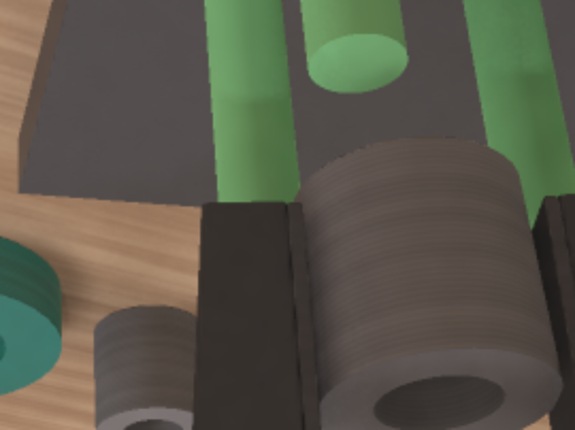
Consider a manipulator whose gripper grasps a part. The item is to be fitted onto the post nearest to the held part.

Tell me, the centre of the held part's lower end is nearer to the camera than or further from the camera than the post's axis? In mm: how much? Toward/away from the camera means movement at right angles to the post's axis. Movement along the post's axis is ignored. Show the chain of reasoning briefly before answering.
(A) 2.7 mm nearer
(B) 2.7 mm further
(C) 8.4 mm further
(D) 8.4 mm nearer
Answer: Leading end at (404, 198), post at (357, 64)
Gap along the axis ≈ 8.2 mm
Pushed straight on, it lands at (393, 117)
Its miss has a component of 57.8 px further from the camera
Scale that way ≈ 6.85 px/mm
Offset = 57.8 / 6.85 = 8.4 mm
=> C
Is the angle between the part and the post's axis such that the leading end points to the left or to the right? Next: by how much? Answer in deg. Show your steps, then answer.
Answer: Leading end at (404, 198)
10 mm back along its center line: (422, 303)
If it were straight, that would be at (419, 303)
The difference has a component of 2.8 px to the right
At about 12.68 px/mm, that's 2.8 / 12.68 = 0.2 mm
Its rear end leans asin(0.2 / 10) = 1° that way, so its leading end points to the left
=> left, 1°
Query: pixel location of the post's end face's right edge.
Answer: (407, 56)
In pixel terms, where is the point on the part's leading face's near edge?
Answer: (397, 136)
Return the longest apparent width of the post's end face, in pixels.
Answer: 100 px
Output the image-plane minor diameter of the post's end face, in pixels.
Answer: 58 px
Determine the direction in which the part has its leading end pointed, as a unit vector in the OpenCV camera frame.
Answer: [-0.05, -0.85, 0.52]
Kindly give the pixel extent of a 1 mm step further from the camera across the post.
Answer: 7.2
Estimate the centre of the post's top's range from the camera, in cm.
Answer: 13.8 cm
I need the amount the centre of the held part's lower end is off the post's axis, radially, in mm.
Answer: 8.8 mm
